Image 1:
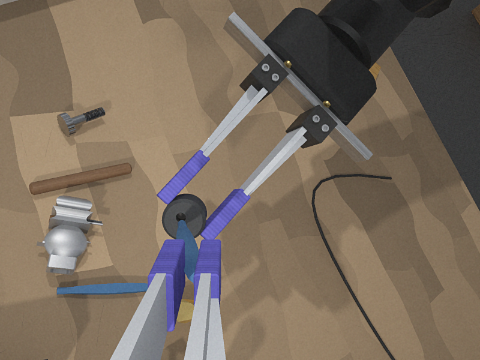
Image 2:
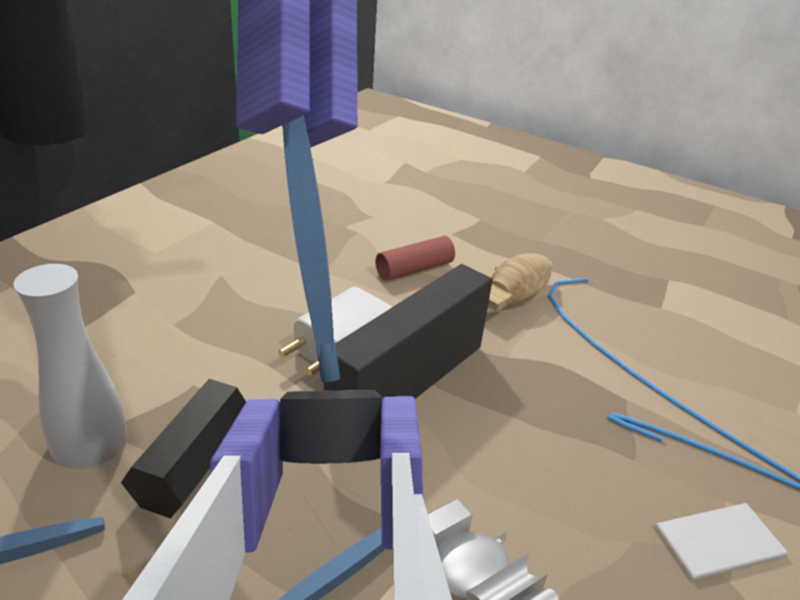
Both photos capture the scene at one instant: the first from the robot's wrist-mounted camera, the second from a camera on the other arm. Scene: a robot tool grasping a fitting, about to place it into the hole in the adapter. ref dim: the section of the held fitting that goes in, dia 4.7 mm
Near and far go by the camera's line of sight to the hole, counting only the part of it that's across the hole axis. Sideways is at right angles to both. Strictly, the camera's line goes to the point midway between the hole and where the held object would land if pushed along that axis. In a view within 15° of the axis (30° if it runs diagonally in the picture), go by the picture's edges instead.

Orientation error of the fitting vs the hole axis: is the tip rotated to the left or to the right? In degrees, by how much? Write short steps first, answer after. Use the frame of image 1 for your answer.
Tip at [181, 224]
50 mm back along its center line: [189, 256]
If it were straight, that would be at [168, 257]
The difference has a component of 18.8 px to the right
At about 2.31 px/mm, that's 18.8 / 2.31 = 8.1 mm
Its tail end leans asin(8.1 / 50) = 9° that way, so its tip points to the left
Answer: left, 9°

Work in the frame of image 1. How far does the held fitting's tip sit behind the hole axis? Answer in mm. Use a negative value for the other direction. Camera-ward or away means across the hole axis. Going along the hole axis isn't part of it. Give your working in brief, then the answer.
Image 1: tip at [181, 224], hole at [180, 217]
Image 2: tip at [330, 380], hole at [340, 390]
Let g be the gap along the axis, d the offset away from image 1's camera, and s the offset to the right in image 1
s ≈ 1.8 mm
In image 1 it looks 3.1 mm out along the axis: 0.29 g + 0.96 d - 0.01 s = 3.1
In image 2 it looks 2.5 mm out along the axis: 1.0 g + 0.01 d = 2.5
Solving: g = 2.5 mm, d = 2.5 mm
Answer: 2.5

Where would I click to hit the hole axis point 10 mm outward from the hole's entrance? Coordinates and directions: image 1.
[178, 222]

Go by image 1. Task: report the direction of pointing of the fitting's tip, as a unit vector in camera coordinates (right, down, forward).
[-0.20, -0.18, 0.96]

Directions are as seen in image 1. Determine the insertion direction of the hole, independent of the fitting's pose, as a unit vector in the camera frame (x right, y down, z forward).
[-0.03, -0.18, 0.98]

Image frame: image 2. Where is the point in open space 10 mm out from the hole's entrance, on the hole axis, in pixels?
[340, 349]

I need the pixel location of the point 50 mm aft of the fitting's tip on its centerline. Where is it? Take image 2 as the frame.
[301, 178]

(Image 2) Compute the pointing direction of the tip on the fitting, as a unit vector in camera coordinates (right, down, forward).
[0.14, 0.99, 0.00]

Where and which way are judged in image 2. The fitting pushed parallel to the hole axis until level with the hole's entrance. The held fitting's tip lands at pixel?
[330, 390]

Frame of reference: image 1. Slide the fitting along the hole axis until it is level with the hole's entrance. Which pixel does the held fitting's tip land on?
[182, 222]
